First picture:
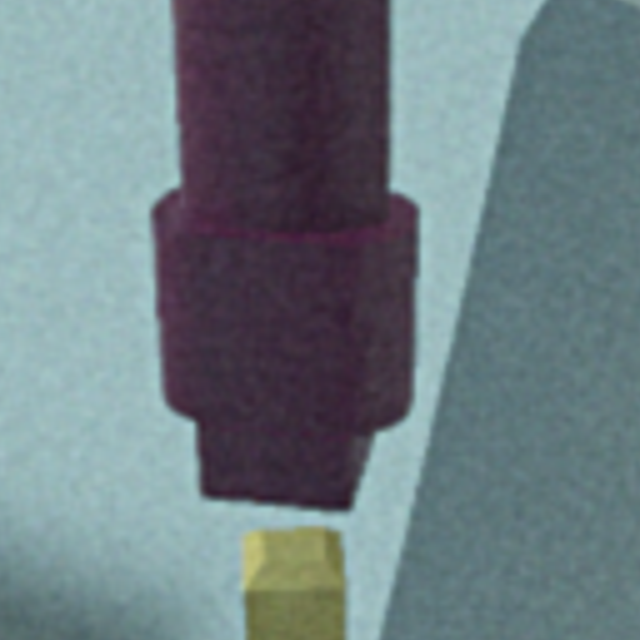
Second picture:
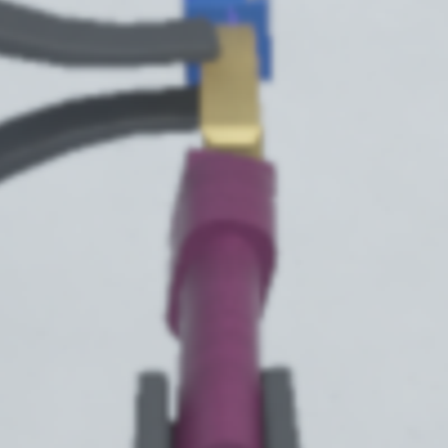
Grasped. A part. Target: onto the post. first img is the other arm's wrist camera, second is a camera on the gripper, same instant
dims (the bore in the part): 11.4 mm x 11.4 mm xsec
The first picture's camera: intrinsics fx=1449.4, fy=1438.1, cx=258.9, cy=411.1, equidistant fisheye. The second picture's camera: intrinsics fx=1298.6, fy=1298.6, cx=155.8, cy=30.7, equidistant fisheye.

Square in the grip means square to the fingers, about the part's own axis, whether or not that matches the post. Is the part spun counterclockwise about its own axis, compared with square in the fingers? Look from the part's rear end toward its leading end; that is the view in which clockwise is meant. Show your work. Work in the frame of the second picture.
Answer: Across its leading end, its midline runs from (177, 183) to (267, 199)
Square in the fingers, that would run from (177, 192) to (268, 190)
So it's rolled about 13° clockwise
So: No
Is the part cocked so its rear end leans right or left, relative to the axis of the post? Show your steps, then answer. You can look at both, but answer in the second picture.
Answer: Leading end at (222, 191)
50 mm back along its center line: (218, 387)
If it were straight, that would be at (228, 381)
The difference has a component of 10.1 px left
At about 7.64 px/mm, that's 10.1 / 7.64 = 1.3 mm
Its rear end leans asin(1.3 / 50) = 1° that way, so its leading end points right
So: Left
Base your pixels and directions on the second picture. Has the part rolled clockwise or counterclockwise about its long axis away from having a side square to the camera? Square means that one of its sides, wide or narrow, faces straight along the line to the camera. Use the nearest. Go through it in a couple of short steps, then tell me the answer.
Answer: Across its leading end, its midline runs from (177, 183) to (267, 199)
Square to the camera, that would run from (176, 190) to (268, 192)
So it's rolled about 11° clockwise
So: Clockwise
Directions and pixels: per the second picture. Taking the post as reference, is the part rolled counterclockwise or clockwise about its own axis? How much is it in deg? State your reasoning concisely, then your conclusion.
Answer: Across its leading end, its midline runs from (177, 183) to (267, 199)
Matched to the post, that would run from (177, 192) to (268, 190)
So it's rolled about 13° clockwise
So: Clockwise, 13 deg
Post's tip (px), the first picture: (293, 544)
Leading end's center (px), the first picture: (289, 467)
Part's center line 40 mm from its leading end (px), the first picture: (282, 75)
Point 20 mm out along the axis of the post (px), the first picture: (286, 373)
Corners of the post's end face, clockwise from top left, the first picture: (261, 528), (323, 525), (326, 561), (261, 563)
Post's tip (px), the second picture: (233, 160)
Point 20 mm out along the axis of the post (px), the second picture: (236, 221)
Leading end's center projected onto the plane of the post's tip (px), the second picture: (221, 160)
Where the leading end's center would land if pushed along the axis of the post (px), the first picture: (293, 555)
